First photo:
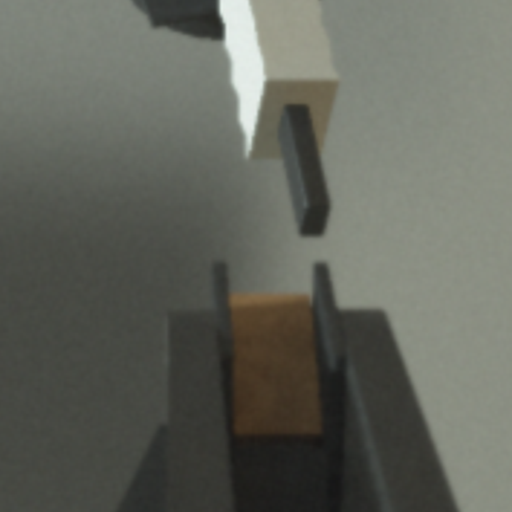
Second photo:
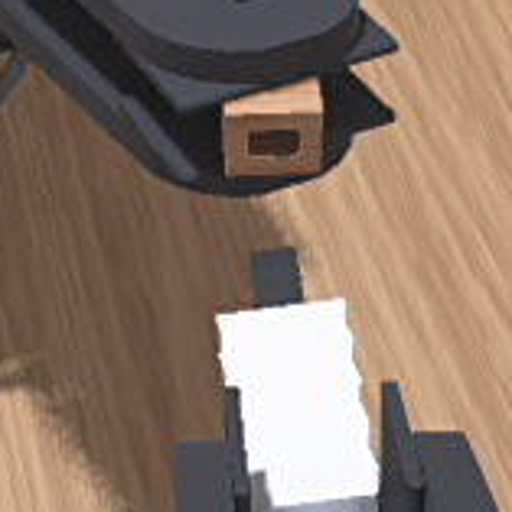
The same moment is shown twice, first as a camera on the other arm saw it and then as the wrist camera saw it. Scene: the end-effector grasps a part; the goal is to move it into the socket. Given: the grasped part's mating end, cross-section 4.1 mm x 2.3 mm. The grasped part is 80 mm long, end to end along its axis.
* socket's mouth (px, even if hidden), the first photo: (265, 326)
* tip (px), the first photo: (315, 221)
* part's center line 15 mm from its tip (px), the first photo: (287, 98)
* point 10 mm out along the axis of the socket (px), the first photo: (259, 231)
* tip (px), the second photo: (273, 259)
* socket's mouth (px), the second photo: (273, 144)
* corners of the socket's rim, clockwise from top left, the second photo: (247, 131), (300, 129), (300, 156), (247, 158)
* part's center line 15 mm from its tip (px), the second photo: (288, 363)
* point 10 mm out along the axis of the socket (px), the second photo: (281, 212)
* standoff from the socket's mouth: 10 mm
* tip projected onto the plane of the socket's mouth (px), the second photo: (265, 186)
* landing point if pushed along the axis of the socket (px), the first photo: (324, 320)
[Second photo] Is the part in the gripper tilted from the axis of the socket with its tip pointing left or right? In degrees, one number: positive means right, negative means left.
-1
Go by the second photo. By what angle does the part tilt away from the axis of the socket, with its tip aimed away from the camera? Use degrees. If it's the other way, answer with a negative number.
5
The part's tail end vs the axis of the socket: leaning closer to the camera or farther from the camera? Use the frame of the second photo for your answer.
closer
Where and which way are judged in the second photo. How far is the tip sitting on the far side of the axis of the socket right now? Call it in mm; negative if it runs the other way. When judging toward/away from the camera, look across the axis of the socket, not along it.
5
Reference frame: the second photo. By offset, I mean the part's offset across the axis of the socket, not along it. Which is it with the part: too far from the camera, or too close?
Too far from the camera, 5 mm.
